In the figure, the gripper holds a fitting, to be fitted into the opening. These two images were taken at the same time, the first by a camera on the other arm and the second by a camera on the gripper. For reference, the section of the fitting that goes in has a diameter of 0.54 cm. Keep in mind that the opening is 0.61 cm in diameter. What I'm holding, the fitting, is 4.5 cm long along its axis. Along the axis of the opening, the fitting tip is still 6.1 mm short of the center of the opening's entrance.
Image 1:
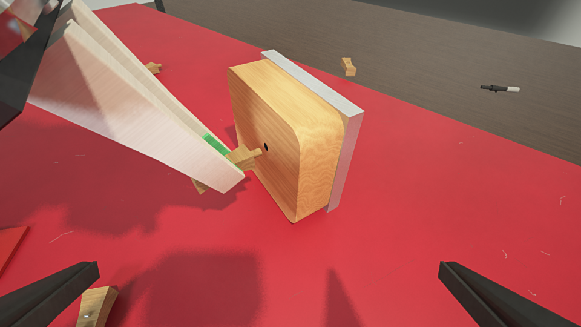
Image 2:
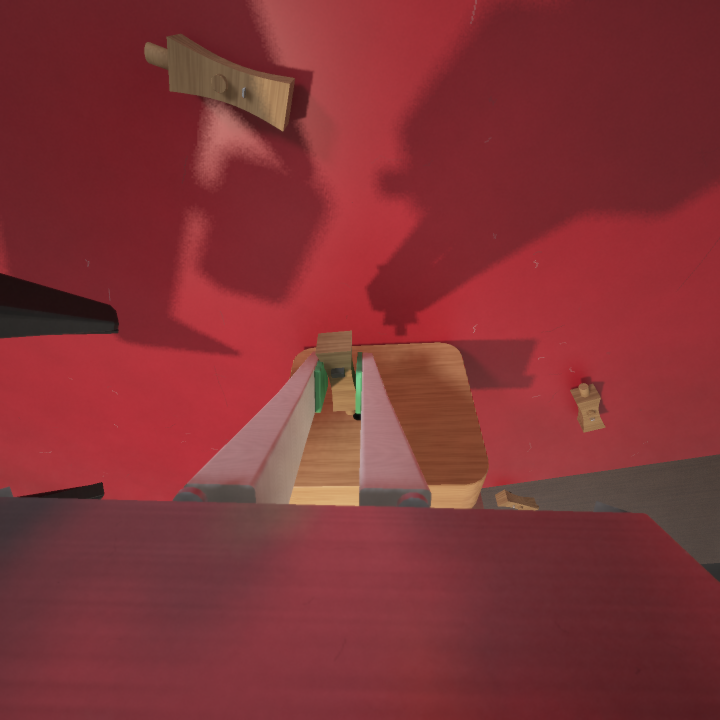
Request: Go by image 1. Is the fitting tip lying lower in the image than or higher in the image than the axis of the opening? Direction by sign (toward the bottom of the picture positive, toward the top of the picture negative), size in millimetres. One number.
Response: 1.3

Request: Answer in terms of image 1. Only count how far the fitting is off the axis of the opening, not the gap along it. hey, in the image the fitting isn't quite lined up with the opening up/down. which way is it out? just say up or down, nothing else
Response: down

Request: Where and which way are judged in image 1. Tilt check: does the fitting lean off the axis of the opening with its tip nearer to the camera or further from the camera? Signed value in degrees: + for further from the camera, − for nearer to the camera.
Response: 2

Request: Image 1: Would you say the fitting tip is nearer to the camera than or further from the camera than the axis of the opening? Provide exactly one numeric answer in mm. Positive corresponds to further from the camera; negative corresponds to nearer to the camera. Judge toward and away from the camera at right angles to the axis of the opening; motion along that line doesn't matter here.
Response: -3.5

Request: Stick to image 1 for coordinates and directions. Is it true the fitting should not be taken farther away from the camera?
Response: No
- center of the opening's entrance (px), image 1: (265,146)
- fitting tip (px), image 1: (260,151)
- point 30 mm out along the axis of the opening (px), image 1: (224,163)
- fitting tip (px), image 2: (350,410)
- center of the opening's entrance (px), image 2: (359,415)
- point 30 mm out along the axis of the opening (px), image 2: (353,374)
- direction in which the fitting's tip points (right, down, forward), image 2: [0.13, 0.69, 0.71]
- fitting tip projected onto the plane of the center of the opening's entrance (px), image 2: (352,418)
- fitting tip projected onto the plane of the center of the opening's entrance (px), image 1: (268,148)
